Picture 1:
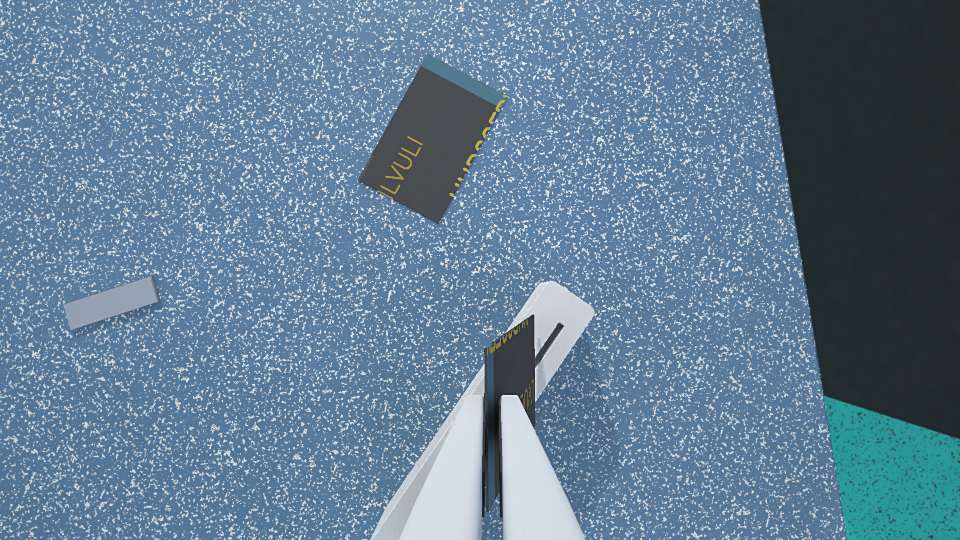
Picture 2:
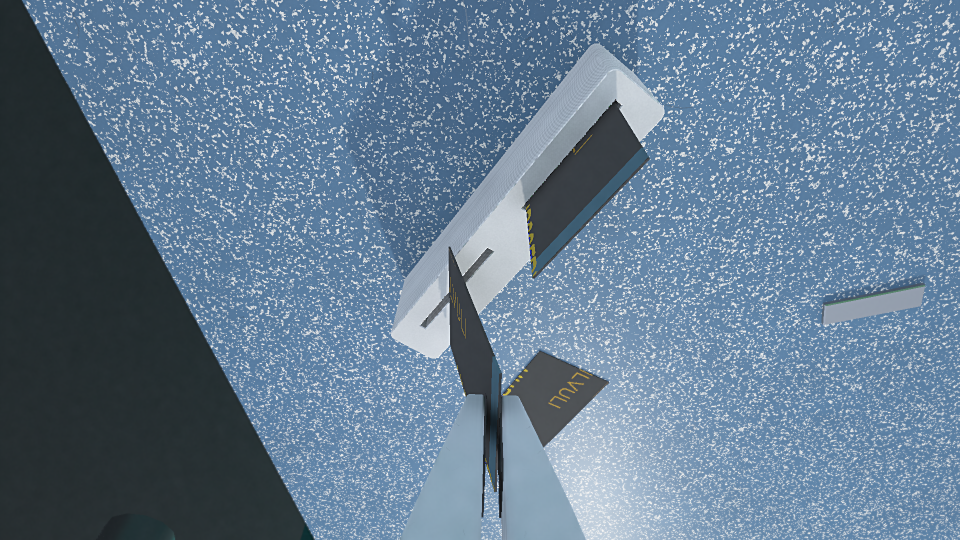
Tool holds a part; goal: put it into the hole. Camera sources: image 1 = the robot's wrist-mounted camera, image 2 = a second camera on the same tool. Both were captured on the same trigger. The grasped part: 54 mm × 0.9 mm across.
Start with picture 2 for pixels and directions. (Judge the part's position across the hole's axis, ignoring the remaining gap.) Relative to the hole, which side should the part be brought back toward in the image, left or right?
Right
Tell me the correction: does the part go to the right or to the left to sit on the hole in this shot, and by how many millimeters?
To the right, 1.7 millimeters
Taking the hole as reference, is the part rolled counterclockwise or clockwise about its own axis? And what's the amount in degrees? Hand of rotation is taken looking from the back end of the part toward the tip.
35° counterclockwise
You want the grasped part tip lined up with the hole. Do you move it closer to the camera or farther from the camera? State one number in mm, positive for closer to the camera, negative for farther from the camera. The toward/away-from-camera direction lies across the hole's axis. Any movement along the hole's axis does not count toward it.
+1.7
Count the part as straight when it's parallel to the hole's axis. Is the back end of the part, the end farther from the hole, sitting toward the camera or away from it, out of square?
Toward the camera
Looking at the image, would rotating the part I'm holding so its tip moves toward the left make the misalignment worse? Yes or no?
Yes
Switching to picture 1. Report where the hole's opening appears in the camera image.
(529, 371)
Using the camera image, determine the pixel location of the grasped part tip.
(534, 369)
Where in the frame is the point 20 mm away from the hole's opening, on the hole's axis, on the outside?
(532, 378)
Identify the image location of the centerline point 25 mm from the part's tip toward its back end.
(523, 382)
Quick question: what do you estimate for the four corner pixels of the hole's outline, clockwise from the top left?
(559, 322), (564, 326), (499, 421), (494, 417)
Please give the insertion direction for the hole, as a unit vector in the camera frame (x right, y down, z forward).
[0.00, 0.04, 1.00]
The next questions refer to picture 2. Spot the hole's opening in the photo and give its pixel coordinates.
(454, 290)
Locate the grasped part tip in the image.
(450, 298)
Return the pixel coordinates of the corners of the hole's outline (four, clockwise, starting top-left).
(487, 248), (493, 251), (425, 328), (420, 325)
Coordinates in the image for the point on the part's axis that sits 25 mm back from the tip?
(460, 329)
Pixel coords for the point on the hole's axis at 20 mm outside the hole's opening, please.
(451, 317)
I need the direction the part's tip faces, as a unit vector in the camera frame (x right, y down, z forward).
[-0.25, -0.48, 0.84]
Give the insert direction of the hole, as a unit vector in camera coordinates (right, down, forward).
[0.01, -0.56, 0.83]
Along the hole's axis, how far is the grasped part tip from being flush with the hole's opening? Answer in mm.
4.0 mm
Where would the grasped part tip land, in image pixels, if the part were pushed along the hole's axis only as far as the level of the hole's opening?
(450, 293)
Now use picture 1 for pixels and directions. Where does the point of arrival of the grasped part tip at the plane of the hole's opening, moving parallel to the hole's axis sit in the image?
(533, 368)
